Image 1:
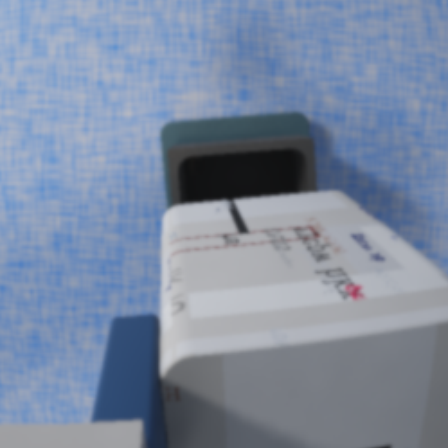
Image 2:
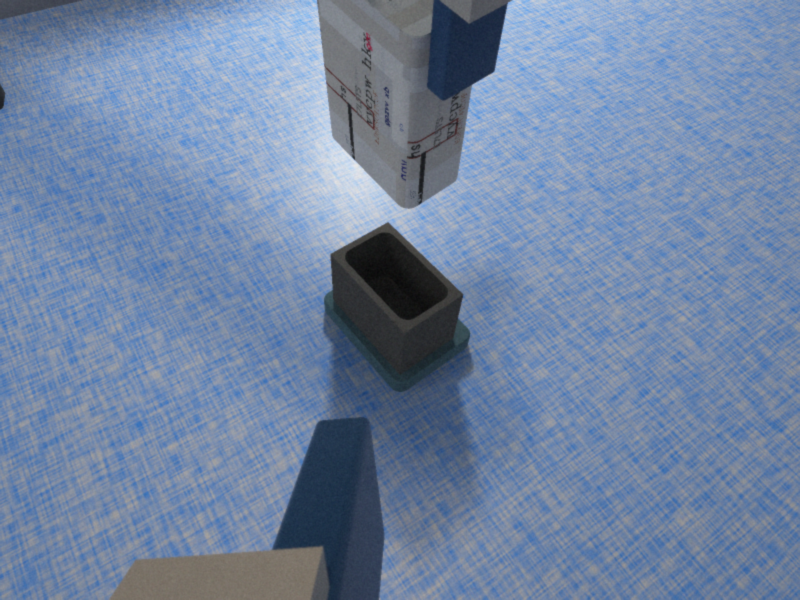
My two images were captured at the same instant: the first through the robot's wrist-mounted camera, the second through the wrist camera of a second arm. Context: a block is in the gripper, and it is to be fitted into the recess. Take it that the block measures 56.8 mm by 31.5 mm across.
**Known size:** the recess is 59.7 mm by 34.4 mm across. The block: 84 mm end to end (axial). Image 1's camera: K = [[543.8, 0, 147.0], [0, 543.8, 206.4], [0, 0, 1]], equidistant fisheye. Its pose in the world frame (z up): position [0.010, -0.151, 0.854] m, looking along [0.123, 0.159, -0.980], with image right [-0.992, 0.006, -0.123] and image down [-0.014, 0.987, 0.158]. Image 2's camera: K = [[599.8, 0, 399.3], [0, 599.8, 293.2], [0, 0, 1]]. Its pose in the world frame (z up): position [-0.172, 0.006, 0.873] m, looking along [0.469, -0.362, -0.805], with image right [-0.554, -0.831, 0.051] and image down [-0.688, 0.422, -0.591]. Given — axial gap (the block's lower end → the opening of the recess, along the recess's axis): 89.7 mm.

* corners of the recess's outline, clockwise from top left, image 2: (340, 255), (387, 228), (453, 293), (405, 324)
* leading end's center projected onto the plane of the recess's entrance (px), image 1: (244, 203)
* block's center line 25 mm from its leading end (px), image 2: (394, 112)
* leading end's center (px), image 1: (260, 248)
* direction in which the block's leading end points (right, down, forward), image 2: [-0.02, 0.48, 0.88]
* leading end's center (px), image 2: (393, 154)
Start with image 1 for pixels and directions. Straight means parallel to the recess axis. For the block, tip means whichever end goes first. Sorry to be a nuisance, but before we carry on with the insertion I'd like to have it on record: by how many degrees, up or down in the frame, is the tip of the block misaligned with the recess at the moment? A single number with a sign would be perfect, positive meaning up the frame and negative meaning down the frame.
+5.6°
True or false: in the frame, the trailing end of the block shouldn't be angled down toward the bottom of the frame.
True
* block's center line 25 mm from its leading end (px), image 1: (276, 280)
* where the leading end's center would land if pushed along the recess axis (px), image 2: (386, 278)
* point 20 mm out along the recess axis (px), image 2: (397, 250)
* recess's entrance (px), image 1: (244, 189)
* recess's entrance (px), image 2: (395, 273)
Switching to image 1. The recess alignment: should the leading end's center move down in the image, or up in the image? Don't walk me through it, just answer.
up
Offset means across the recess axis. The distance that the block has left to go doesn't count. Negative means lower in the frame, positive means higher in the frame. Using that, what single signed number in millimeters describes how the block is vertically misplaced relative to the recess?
-6.2 mm
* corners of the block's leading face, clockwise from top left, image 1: (160, 206), (350, 188), (349, 286), (170, 305)
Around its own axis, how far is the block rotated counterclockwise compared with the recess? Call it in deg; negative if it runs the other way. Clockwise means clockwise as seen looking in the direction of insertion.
0.0
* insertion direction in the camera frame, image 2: [-0.05, 0.59, 0.81]
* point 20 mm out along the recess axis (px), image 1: (246, 195)
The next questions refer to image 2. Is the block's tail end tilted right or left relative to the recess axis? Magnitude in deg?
left, 1.5 degrees
